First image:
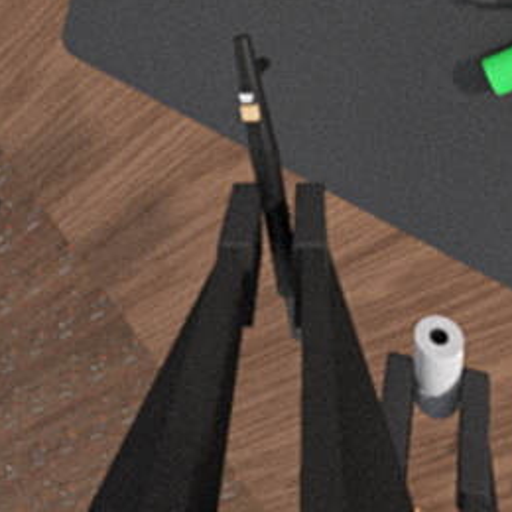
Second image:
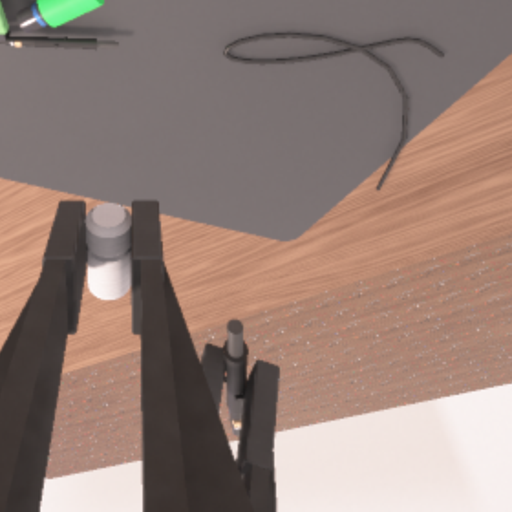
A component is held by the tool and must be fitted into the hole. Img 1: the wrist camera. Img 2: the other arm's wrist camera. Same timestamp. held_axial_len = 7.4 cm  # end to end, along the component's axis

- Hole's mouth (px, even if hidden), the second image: (109, 281)
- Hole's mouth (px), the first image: (438, 336)
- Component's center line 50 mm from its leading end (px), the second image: (236, 402)
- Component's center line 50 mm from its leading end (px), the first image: (262, 143)

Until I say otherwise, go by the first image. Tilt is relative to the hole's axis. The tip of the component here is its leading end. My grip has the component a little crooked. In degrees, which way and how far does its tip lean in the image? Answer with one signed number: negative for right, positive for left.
-6°

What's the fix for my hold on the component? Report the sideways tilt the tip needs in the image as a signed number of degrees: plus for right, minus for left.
-6°

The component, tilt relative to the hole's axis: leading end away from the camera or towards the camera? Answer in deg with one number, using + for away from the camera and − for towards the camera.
-10

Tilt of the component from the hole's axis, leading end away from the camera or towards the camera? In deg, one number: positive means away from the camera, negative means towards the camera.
-10
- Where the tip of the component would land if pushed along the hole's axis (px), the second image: (236, 317)
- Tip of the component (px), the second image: (235, 326)
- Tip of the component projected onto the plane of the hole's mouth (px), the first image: (300, 345)
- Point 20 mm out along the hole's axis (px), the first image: (441, 275)
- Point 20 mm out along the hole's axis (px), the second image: (110, 328)

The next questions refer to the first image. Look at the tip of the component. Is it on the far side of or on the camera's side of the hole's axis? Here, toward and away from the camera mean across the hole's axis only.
Camera's side
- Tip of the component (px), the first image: (299, 334)
